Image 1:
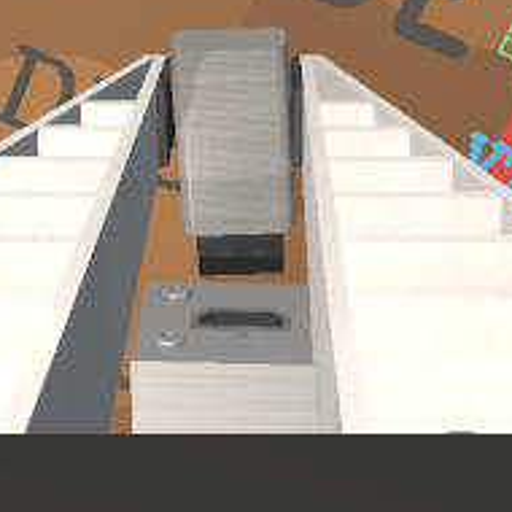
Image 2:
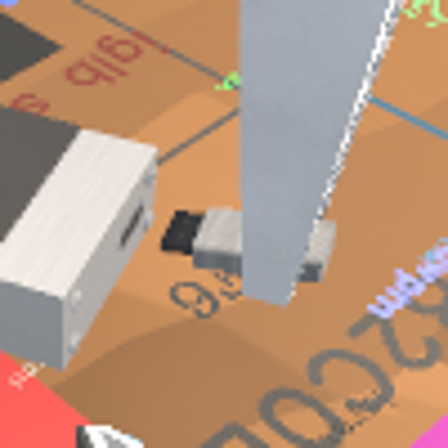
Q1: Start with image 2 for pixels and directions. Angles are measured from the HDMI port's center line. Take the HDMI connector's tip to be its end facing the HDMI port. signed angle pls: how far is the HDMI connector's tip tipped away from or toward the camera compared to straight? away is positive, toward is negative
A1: +2°
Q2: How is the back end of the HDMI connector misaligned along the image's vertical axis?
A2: Tilted up
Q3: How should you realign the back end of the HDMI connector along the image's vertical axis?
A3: Tilt it down
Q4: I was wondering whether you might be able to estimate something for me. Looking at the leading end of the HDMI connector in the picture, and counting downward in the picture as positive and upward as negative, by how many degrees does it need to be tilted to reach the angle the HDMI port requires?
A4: -8°
